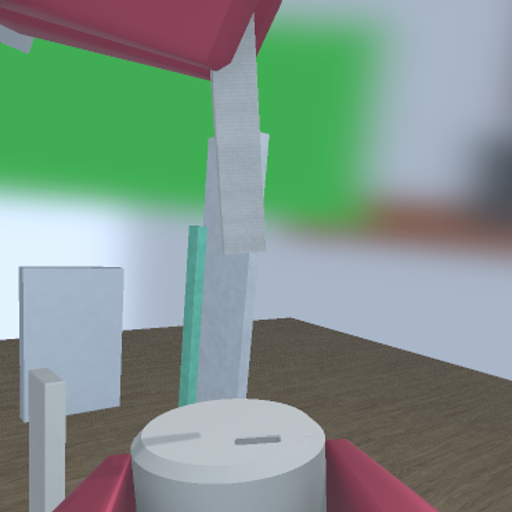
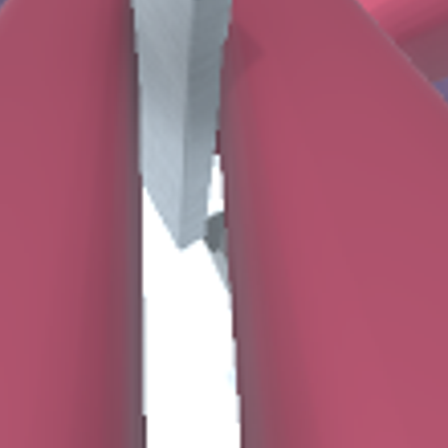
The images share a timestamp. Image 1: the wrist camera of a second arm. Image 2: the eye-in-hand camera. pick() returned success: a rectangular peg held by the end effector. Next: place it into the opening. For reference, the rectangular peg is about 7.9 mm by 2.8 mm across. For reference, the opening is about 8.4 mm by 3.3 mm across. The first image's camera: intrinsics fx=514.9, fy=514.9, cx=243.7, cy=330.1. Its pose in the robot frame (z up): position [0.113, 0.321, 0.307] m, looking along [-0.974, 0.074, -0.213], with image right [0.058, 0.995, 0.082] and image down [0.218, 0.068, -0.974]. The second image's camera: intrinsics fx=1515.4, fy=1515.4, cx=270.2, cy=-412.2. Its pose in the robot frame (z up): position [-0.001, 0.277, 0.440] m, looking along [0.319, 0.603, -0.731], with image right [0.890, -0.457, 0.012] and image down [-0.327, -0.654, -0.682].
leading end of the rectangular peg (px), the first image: (244, 252)
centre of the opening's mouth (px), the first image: (257, 439)
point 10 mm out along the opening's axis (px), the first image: (254, 388)
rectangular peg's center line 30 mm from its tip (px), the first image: (233, 80)
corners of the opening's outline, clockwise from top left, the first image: (234, 437), (278, 434), (280, 441), (235, 444)
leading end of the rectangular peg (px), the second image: (171, 204)
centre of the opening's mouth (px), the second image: (227, 251)
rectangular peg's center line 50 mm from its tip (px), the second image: (177, 11)
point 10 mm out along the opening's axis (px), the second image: (229, 230)
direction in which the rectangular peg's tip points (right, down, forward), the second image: [-0.06, 0.58, 0.81]
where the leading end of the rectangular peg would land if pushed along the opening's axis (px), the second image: (172, 284)
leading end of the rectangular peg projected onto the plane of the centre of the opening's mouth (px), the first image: (252, 426)
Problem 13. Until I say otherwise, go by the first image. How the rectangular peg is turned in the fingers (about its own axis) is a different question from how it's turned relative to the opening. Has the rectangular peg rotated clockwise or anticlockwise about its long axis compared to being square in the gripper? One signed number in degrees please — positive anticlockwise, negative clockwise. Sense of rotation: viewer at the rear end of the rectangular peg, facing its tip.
+28
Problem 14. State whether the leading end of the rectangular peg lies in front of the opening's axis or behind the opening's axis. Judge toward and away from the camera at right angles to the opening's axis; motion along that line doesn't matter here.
behind
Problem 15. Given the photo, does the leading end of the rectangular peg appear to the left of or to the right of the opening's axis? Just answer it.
left
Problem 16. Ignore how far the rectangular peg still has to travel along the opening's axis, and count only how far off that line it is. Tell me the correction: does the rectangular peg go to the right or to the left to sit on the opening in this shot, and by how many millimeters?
To the right, 0.8 millimeters
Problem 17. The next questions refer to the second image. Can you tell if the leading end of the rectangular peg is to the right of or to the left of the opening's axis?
left
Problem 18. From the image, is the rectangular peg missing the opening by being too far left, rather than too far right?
Yes
